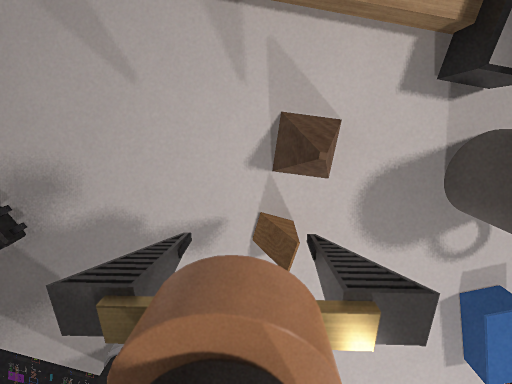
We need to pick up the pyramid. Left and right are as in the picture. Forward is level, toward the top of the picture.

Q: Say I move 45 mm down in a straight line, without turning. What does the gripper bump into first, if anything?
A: Nothing
